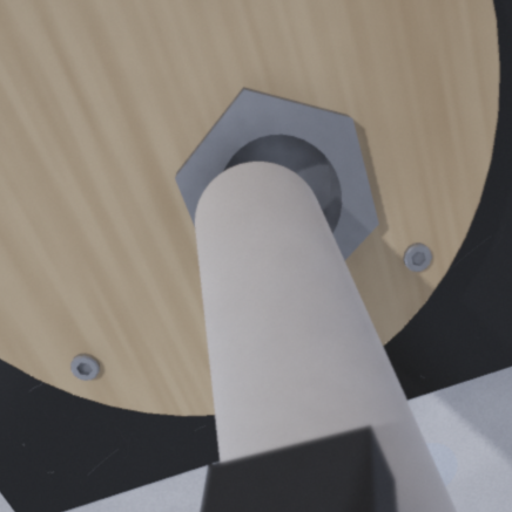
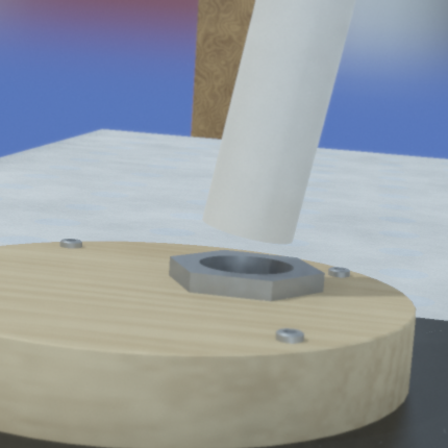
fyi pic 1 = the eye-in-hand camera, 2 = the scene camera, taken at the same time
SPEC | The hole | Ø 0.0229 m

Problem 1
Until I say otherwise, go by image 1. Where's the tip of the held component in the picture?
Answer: (259, 226)
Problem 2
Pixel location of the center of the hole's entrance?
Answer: (280, 202)
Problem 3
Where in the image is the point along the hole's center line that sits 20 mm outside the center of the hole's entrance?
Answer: (289, 230)
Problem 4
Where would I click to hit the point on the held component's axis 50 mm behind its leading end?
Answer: (307, 401)
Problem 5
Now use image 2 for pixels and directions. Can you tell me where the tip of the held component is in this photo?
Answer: (247, 229)
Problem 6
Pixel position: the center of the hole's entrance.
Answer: (246, 264)
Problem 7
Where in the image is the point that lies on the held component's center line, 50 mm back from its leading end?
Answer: (300, 20)
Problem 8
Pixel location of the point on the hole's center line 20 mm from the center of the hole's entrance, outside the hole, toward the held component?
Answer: (252, 182)
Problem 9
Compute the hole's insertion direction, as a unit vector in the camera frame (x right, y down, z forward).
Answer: [-0.08, 0.98, 0.19]
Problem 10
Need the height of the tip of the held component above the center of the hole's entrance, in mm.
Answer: 9 mm
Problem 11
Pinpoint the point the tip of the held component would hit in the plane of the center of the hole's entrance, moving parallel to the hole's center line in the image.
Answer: (245, 268)
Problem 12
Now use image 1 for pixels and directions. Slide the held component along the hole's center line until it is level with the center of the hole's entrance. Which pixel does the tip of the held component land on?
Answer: (257, 213)
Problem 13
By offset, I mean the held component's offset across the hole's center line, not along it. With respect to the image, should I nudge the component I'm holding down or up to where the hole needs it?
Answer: up
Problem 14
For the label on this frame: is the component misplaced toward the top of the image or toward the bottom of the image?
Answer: Bottom
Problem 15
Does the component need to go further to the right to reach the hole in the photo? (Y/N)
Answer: Y
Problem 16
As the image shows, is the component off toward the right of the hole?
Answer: No
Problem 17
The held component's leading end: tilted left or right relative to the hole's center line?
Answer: Left
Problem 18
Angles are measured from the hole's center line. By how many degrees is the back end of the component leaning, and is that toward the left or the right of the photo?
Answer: 3°, toward the right.
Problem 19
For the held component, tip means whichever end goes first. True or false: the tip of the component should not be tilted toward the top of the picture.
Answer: True
